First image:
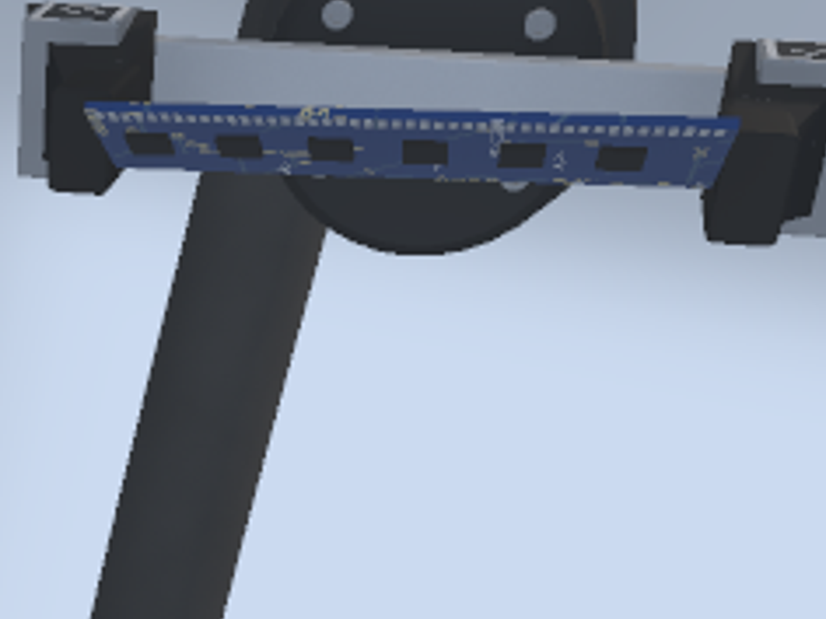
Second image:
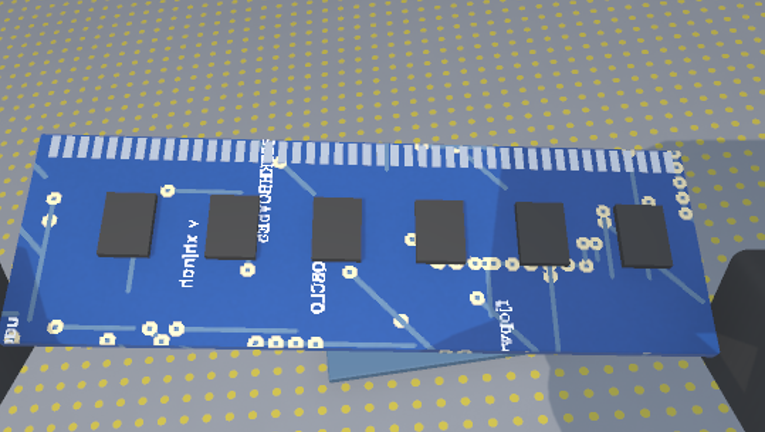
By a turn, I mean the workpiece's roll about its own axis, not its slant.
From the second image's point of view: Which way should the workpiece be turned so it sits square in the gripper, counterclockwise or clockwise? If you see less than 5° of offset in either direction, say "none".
none

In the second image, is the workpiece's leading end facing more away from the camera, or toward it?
Away

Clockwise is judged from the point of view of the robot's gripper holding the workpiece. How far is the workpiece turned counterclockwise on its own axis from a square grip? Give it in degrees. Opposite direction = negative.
-2

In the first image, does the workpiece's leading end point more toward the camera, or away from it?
Toward

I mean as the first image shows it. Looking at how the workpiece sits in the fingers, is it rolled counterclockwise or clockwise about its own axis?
Counterclockwise
